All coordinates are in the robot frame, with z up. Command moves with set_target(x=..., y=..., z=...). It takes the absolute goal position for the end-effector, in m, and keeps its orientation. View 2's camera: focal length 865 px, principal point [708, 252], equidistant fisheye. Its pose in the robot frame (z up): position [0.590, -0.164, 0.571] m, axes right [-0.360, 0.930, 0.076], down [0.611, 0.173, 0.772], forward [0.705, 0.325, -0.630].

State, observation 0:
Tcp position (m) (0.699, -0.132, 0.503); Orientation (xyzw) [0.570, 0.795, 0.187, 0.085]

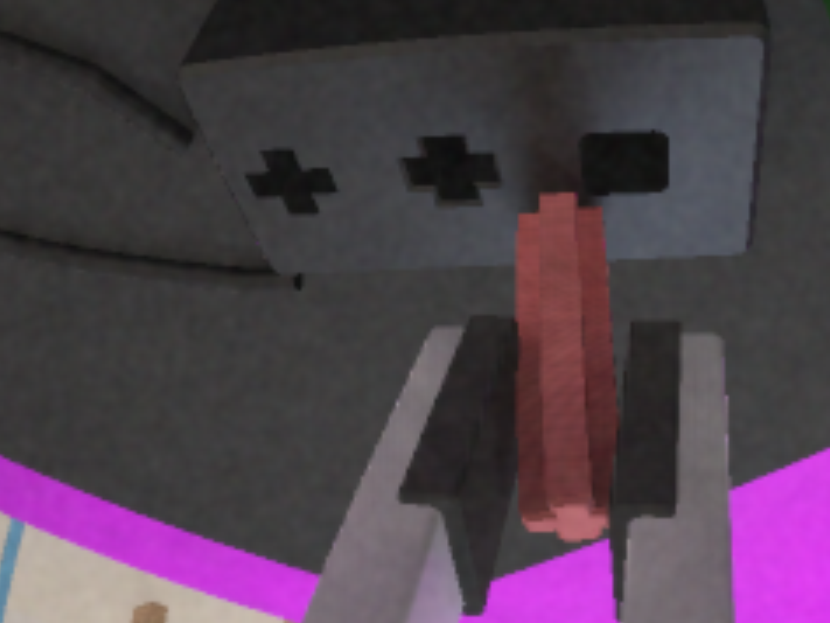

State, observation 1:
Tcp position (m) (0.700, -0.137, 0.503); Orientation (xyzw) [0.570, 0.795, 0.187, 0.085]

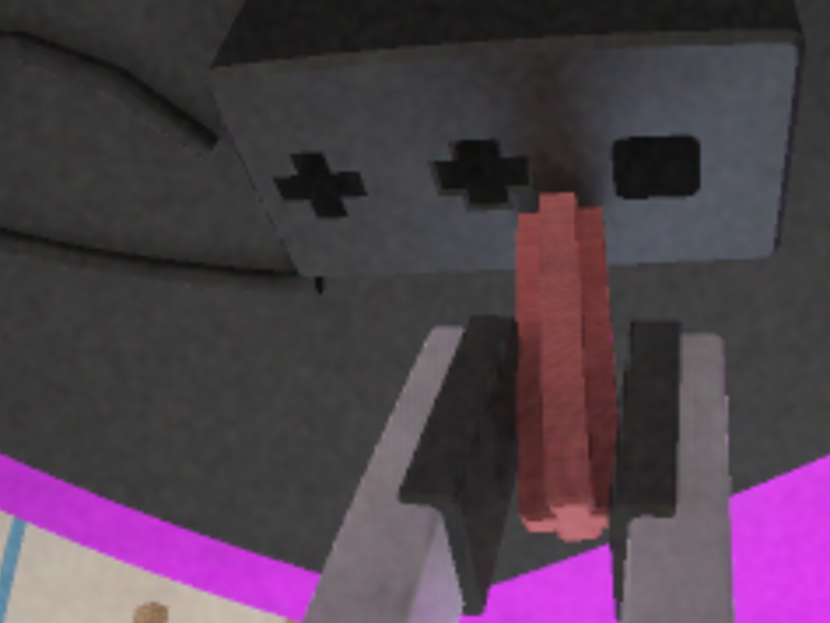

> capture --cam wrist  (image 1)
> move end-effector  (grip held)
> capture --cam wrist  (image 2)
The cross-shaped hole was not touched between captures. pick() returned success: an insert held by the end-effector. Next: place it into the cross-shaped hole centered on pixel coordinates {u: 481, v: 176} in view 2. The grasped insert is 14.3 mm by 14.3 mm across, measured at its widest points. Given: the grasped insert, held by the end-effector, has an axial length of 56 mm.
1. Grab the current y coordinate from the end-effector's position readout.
-0.137
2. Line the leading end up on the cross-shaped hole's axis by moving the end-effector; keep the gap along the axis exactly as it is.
set_target(x=0.695, y=-0.152, z=0.503)
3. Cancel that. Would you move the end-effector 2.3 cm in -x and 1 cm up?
set_target(x=0.677, y=-0.137, z=0.513)
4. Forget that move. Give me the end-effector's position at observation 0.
(0.699, -0.132, 0.503)
